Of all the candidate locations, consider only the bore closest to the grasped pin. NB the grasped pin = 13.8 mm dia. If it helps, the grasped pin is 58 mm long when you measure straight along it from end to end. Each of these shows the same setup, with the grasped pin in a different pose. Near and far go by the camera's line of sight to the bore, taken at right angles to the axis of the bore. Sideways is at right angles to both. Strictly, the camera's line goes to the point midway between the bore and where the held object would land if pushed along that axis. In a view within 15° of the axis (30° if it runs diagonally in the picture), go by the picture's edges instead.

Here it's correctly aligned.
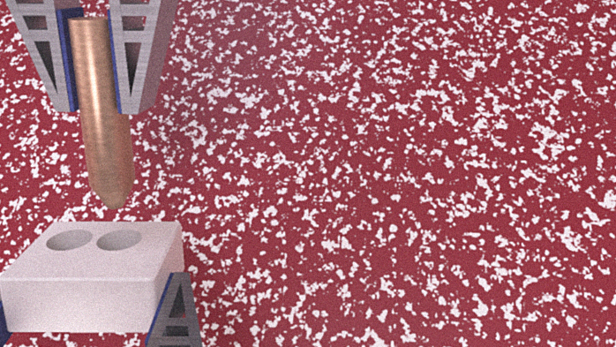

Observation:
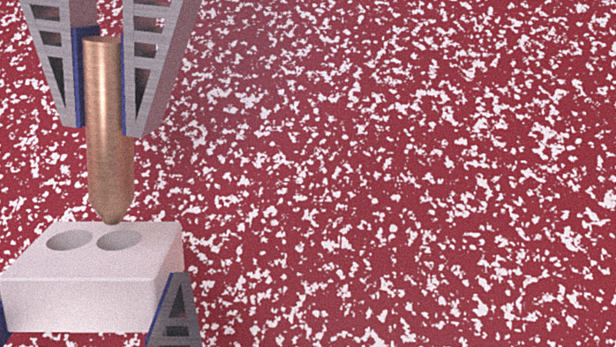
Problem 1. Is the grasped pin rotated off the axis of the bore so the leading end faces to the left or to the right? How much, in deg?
left, 4.6°
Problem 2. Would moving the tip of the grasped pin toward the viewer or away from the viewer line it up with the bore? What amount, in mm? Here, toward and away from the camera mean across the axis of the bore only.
toward, 1 mm
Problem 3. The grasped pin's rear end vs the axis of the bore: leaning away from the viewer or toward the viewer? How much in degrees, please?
toward, 2.4°
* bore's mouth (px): (119, 239)
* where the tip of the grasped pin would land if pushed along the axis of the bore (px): (114, 239)
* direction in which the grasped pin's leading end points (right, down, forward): [-0.08, 0.95, 0.30]

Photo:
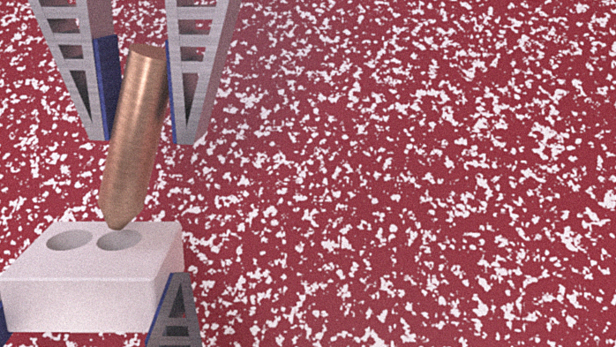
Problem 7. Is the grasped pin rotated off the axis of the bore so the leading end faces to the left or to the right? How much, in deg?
left, 15.4°
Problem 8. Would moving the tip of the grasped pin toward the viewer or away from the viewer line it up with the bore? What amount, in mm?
away, 2 mm
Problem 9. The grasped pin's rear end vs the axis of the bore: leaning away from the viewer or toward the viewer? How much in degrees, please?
toward, 9.6°
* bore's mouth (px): (119, 239)
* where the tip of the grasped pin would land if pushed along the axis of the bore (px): (117, 242)
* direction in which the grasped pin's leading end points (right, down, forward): [-0.30, 0.90, 0.33]
